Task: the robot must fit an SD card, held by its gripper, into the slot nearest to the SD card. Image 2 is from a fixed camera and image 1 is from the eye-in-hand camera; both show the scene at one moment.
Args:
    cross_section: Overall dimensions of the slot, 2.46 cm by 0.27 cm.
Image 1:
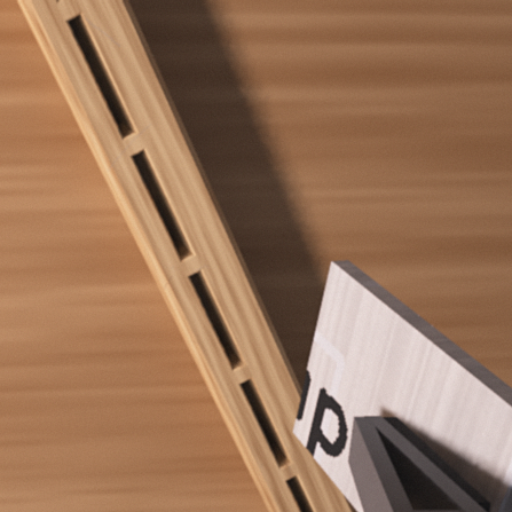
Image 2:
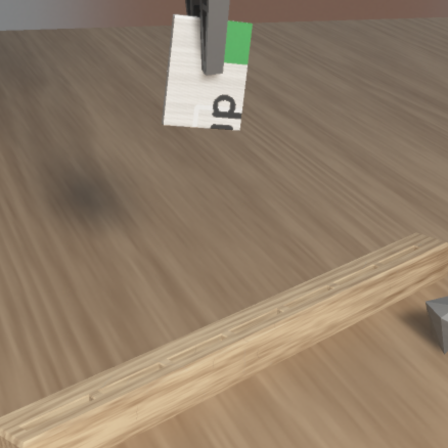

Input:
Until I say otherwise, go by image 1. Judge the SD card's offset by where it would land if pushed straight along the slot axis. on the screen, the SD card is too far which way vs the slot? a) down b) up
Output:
b

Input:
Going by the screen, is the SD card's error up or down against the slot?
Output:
The error is up on the screen.

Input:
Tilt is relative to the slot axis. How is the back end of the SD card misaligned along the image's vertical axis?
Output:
Tilted down

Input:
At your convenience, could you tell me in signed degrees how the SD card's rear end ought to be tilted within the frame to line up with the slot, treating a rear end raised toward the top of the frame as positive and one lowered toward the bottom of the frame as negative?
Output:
+8°

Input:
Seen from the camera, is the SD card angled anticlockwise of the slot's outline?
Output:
No

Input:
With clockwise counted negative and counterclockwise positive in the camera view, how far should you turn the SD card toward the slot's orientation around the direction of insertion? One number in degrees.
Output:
+28°

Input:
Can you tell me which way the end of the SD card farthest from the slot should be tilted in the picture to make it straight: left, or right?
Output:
Left
